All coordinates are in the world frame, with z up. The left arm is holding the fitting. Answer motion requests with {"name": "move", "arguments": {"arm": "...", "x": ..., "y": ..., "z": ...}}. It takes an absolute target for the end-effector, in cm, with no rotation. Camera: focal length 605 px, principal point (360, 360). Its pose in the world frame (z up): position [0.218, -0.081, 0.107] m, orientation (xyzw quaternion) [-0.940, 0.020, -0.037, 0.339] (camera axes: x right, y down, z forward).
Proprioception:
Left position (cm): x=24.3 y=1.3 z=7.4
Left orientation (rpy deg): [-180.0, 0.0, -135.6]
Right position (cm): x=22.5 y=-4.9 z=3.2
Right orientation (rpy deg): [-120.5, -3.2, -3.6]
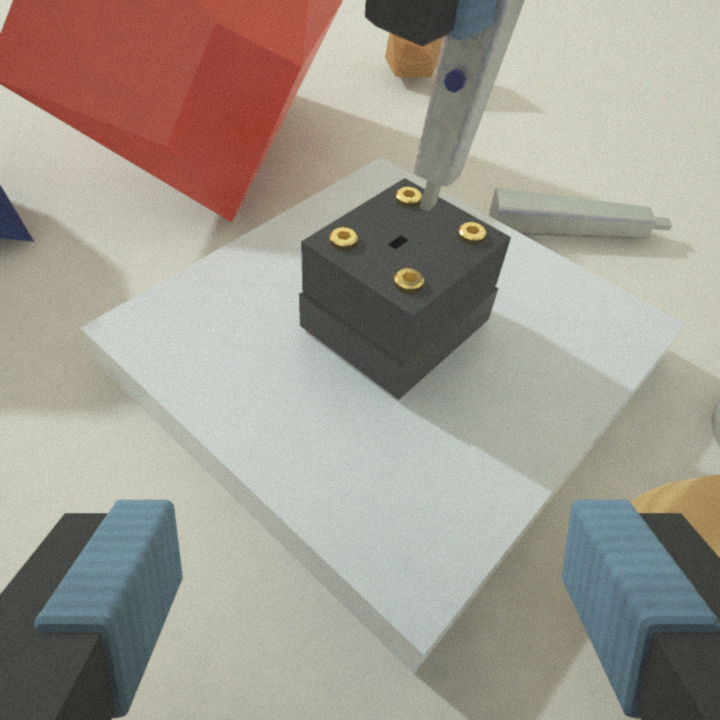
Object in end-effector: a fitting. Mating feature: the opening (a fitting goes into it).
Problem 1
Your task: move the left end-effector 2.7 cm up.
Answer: {"name": "move", "arguments": {"arm": "left", "x": 24.3, "y": 1.3, "z": 10.1}}
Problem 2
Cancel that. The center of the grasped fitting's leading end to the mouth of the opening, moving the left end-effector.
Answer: {"name": "move", "arguments": {"arm": "left", "x": 23.9, "y": 1.3, "z": 6.6}}
